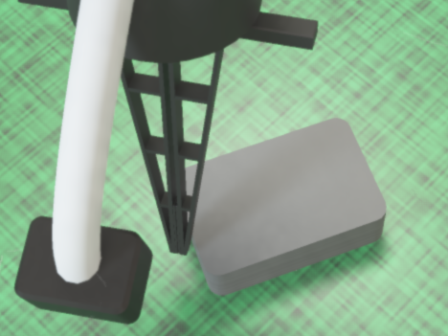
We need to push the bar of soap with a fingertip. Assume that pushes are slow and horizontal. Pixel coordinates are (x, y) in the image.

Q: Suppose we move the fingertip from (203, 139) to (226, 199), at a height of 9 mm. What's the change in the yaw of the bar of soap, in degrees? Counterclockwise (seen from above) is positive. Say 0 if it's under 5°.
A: 16
